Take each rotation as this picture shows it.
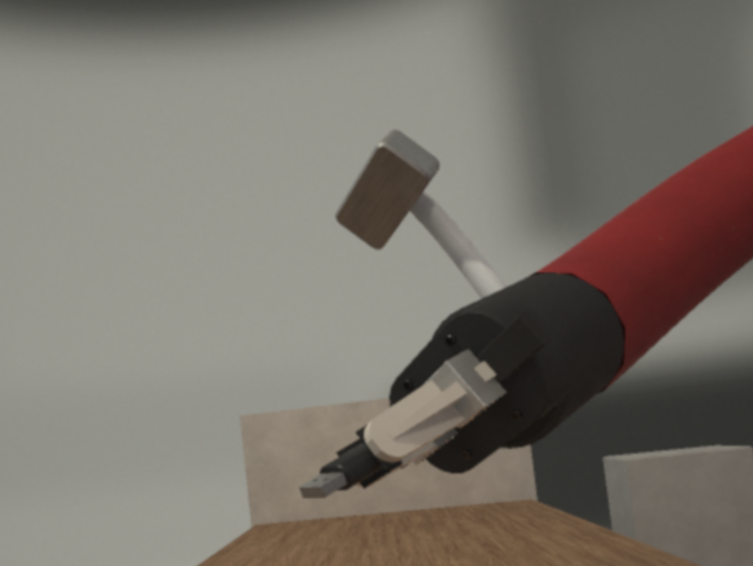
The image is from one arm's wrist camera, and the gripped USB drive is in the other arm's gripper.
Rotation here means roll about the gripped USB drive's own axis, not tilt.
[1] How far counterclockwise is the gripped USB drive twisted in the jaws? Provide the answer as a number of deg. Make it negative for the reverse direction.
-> -28

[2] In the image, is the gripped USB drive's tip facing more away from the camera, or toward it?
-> Toward
